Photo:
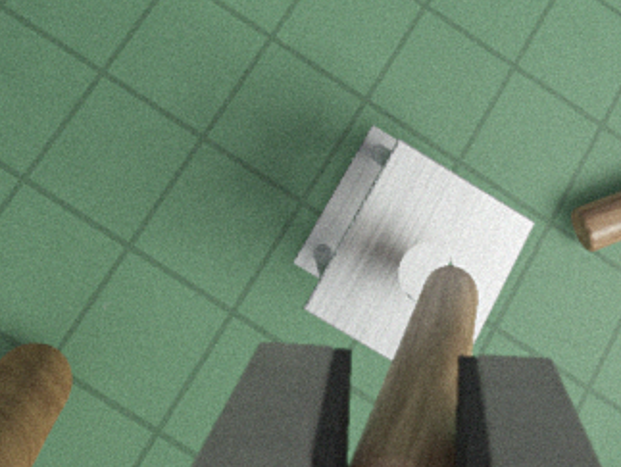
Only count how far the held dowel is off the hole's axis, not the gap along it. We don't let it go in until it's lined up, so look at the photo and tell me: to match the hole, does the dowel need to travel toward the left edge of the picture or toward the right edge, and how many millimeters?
Toward the left edge, 2.7 mm
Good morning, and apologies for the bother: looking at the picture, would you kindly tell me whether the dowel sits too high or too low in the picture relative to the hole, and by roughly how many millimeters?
Too low, by 1.6 mm
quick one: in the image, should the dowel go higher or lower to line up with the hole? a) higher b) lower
a
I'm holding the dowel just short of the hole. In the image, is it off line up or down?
down
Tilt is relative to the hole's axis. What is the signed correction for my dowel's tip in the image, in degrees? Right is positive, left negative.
-19°
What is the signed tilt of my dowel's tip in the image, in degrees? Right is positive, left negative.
19°
